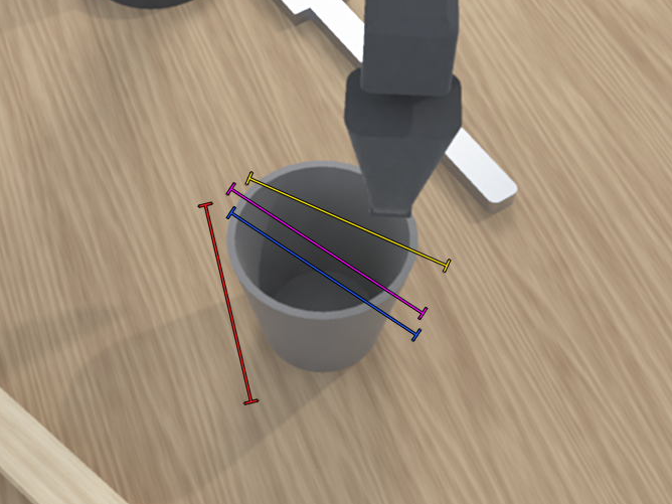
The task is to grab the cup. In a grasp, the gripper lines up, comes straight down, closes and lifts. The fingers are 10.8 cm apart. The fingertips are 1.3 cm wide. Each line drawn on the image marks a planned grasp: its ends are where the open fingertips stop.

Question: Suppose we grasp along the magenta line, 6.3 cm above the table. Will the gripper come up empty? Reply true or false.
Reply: false
